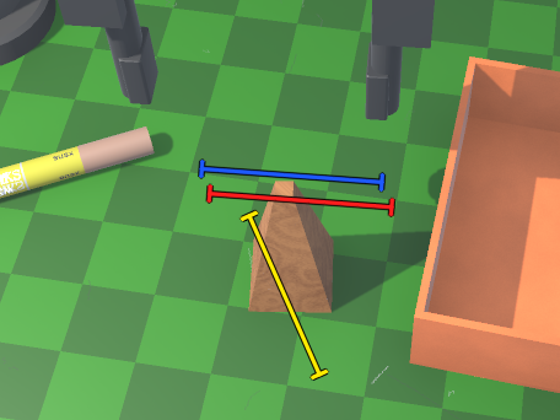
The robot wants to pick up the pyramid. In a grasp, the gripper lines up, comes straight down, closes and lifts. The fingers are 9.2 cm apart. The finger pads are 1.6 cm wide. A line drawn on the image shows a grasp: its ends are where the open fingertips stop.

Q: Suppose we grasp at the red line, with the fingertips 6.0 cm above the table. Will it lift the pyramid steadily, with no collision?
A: Yes.
